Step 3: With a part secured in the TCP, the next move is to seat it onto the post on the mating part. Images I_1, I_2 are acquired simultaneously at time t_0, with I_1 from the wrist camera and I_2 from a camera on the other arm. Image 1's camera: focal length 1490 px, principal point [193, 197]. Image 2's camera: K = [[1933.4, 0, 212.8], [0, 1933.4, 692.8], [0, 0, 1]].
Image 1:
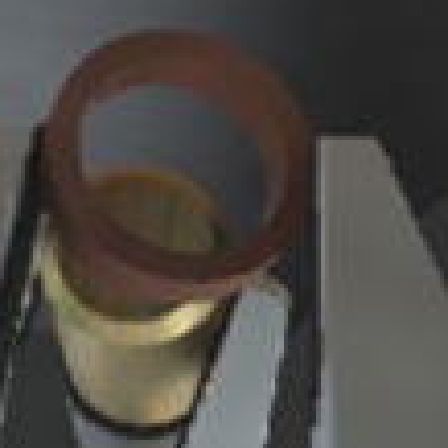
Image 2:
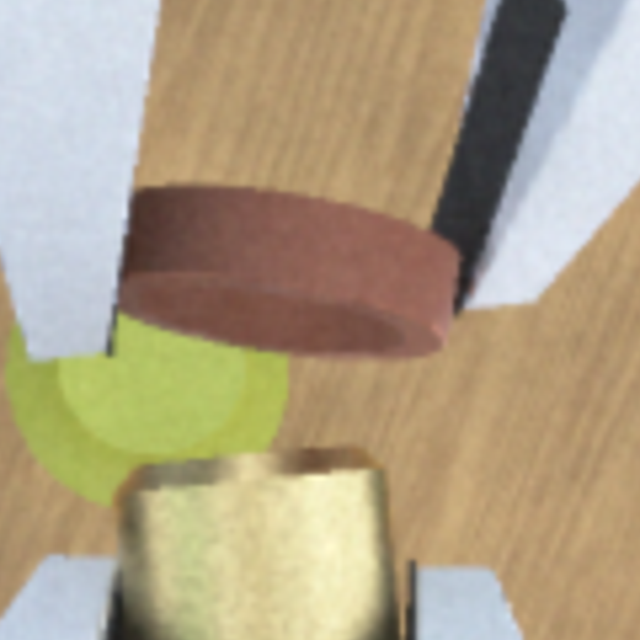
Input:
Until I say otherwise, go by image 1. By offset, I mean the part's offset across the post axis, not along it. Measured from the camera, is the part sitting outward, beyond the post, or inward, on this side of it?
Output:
Outward
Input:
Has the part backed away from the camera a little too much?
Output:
Yes
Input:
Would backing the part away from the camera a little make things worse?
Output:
Yes
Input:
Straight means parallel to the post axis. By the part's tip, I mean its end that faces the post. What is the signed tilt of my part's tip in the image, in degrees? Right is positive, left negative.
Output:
-15°
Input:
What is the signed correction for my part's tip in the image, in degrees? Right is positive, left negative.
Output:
15°
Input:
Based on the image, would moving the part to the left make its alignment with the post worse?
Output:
No
